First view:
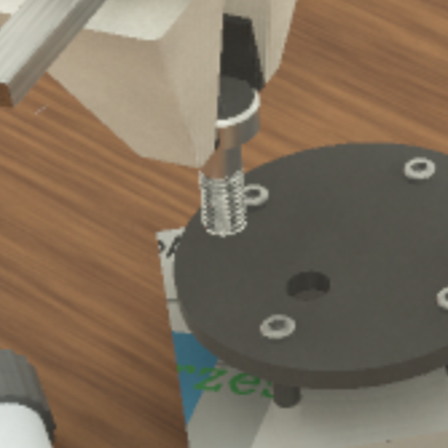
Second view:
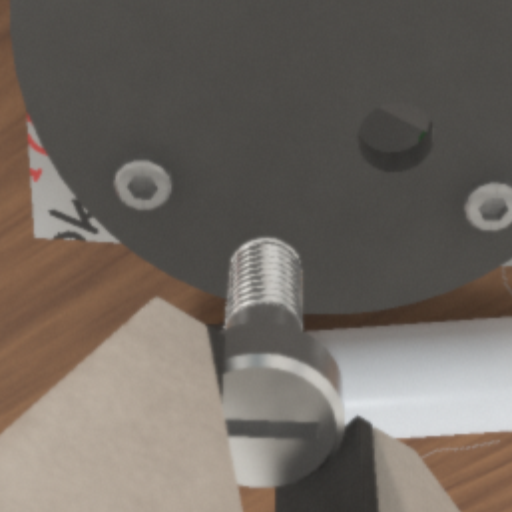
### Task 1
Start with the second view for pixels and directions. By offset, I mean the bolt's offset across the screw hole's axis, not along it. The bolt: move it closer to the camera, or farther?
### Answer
Closer
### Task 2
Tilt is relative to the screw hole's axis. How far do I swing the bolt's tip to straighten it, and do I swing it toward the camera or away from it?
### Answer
3°, toward the camera
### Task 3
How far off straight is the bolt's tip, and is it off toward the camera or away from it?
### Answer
3°, away from the camera
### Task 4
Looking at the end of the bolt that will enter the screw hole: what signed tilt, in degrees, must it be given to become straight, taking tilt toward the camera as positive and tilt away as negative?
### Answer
3°
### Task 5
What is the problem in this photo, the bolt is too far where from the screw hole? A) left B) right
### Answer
A
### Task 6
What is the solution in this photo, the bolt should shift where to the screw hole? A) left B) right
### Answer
B
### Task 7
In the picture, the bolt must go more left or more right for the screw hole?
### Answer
More right
